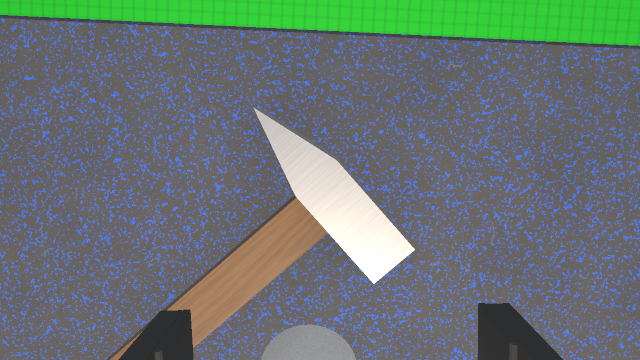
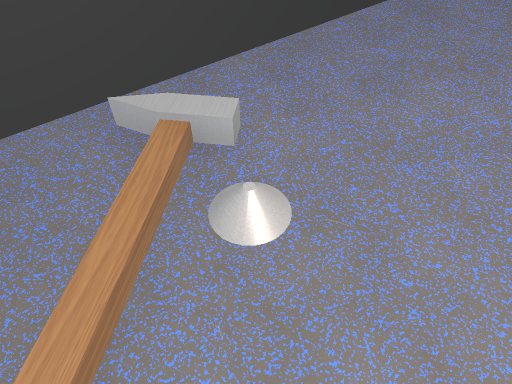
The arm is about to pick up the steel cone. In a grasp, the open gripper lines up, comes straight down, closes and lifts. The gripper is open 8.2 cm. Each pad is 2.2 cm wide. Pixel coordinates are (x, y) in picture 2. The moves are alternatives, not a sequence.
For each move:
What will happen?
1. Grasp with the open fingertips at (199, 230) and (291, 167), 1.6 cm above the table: It slips out of the fingers as they lift.
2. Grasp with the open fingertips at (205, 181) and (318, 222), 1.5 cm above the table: It slips out of the fingers as they lift.
